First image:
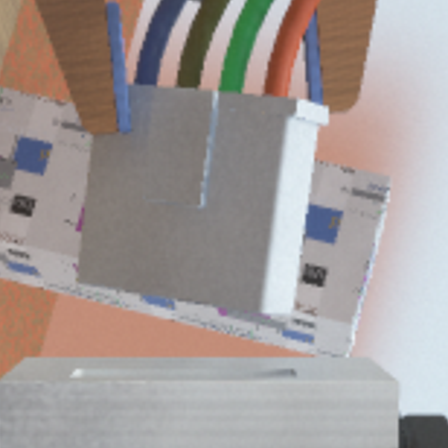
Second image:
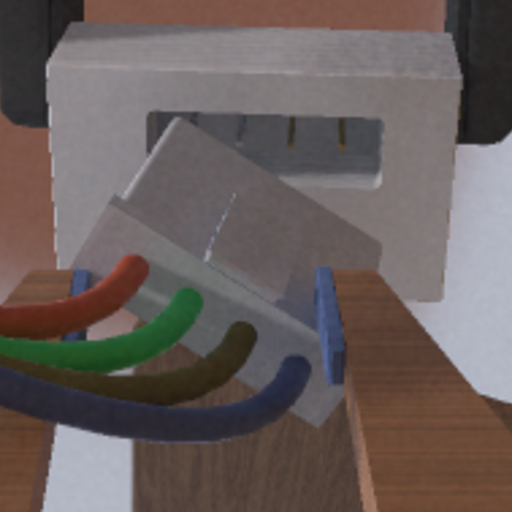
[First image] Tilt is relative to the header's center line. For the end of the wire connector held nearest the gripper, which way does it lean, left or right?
right
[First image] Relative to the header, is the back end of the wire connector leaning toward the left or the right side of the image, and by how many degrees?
Toward the right side, 7 degrees
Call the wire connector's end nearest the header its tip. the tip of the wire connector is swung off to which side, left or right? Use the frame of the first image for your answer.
left
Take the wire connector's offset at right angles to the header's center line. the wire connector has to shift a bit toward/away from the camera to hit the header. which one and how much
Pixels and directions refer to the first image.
toward, 3.2 mm
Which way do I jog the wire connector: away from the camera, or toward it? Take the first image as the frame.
toward
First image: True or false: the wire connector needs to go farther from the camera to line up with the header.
False
